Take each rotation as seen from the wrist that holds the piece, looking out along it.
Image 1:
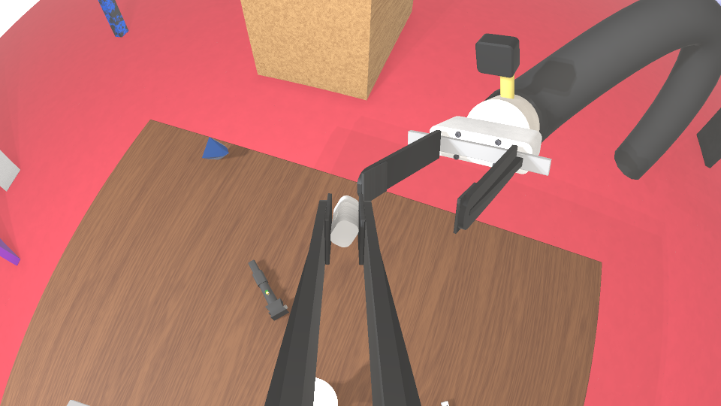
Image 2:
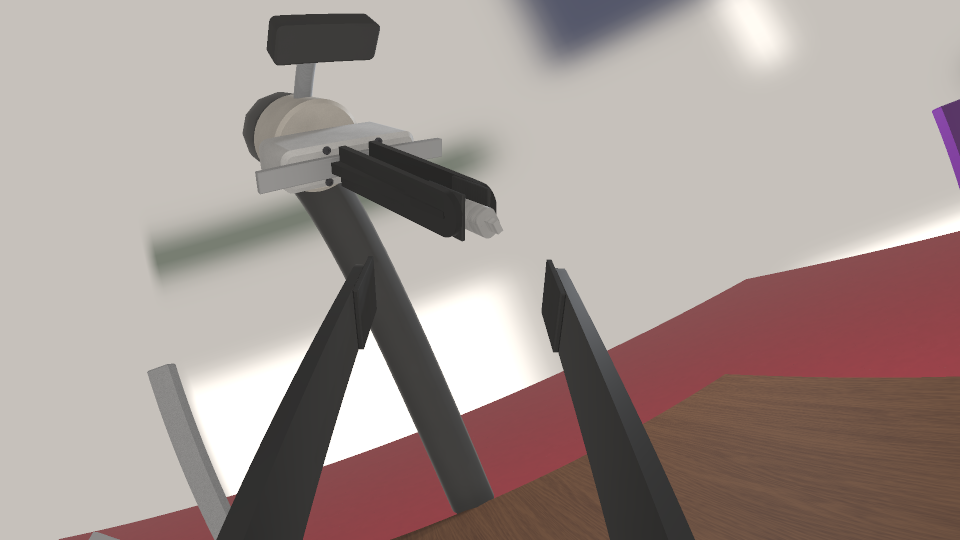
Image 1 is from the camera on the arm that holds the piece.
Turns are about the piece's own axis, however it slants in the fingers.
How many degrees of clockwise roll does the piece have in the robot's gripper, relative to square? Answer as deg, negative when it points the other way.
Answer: 27.8

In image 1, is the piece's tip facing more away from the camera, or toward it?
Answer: away
